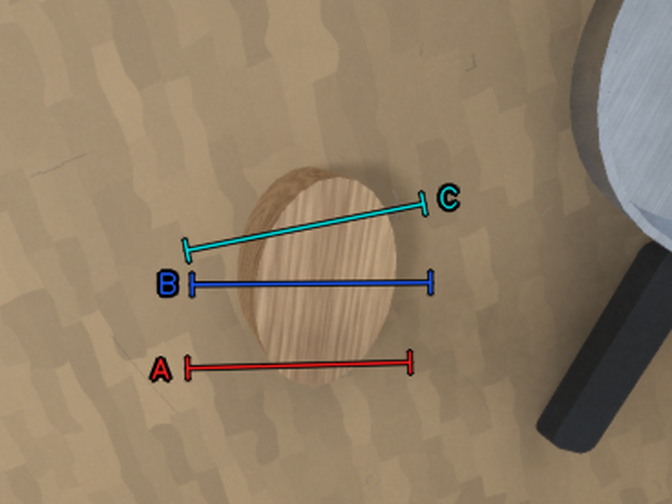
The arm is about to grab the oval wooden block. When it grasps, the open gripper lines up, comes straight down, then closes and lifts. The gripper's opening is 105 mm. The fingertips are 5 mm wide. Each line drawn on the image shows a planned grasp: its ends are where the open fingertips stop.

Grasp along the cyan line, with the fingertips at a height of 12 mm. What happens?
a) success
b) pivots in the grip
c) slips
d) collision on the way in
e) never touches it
a
